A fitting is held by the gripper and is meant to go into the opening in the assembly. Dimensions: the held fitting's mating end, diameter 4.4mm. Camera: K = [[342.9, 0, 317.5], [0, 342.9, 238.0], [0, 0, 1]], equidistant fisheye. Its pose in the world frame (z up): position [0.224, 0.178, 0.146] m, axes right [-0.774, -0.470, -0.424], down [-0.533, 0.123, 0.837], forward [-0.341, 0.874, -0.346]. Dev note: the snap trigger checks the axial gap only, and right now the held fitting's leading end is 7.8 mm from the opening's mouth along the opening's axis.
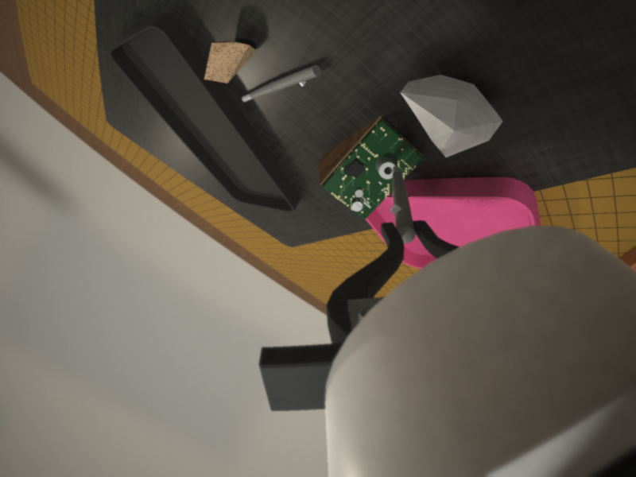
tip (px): x=395, y=169
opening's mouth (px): x=388, y=170
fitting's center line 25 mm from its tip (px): x=398, y=185
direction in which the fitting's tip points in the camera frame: [0.15, -0.51, 0.85]
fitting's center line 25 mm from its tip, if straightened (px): x=407, y=185
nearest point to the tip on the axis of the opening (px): x=391, y=175

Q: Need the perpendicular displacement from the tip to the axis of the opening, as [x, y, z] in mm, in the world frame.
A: [-0.3, 3.1, 3.1]

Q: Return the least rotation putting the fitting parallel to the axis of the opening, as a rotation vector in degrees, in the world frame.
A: [7, -5, -5]

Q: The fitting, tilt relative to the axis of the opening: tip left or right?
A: right

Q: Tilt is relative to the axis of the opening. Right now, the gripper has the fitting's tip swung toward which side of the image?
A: Right

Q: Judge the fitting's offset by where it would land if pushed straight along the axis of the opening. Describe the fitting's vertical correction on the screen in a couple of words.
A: Move it down

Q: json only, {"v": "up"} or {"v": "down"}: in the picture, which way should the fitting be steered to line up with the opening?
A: {"v": "down"}

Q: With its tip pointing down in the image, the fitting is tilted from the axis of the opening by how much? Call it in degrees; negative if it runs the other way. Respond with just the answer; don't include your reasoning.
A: -1

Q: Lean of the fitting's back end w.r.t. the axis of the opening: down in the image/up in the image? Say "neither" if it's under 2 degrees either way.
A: neither
